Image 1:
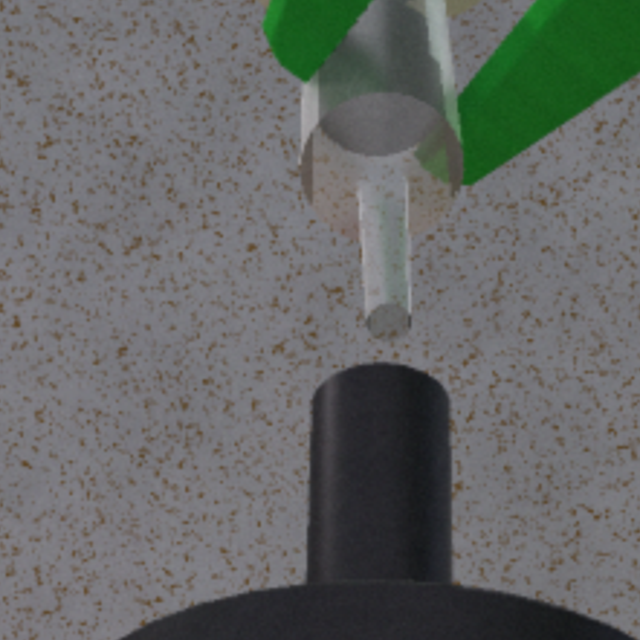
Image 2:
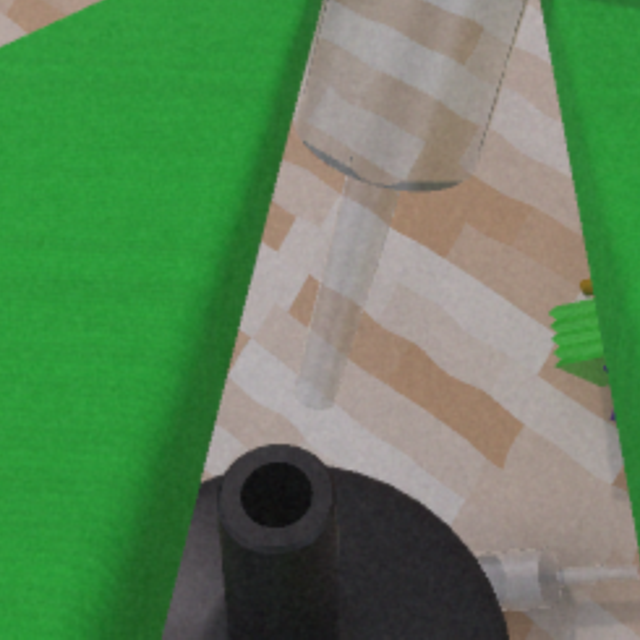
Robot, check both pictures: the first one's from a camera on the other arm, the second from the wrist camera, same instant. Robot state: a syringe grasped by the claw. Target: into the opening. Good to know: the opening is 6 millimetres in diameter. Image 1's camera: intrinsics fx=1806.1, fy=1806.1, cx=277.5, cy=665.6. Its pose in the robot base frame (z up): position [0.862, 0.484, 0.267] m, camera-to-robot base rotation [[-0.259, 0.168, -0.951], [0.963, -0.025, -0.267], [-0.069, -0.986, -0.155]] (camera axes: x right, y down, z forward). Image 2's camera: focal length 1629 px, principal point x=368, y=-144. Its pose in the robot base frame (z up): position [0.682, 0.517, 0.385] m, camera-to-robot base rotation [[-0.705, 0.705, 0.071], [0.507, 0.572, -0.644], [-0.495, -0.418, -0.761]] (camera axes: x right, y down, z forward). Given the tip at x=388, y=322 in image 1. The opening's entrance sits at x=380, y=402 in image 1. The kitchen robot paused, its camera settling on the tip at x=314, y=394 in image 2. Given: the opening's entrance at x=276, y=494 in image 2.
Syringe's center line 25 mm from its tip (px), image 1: x=381, y=168
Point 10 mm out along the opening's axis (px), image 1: x=381, y=293
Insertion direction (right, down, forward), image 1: [-0.03, 0.88, -0.48]
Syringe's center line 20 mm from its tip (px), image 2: x=372, y=187
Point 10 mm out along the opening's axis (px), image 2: x=272, y=422
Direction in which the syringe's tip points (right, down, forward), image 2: [-0.23, 0.90, 0.37]
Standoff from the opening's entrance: 10.5 mm
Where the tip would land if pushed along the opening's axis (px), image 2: x=316, y=470
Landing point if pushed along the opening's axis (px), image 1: x=388, y=434

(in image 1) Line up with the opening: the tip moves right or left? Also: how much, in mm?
0.6 mm left

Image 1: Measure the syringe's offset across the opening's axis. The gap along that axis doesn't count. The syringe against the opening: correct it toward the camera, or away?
toward the camera

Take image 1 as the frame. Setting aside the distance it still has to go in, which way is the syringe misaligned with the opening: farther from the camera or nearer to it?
Farther

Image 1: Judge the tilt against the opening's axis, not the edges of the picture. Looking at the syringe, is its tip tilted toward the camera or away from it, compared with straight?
toward

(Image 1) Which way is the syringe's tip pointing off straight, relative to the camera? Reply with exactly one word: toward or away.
toward

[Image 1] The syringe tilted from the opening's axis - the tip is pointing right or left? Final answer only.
Right

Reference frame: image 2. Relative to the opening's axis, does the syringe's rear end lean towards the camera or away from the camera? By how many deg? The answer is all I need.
13° away

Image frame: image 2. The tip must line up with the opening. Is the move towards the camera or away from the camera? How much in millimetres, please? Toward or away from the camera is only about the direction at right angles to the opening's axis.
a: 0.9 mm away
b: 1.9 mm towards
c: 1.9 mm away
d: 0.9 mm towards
b

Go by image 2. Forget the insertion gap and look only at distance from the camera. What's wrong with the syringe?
Too far from the camera.
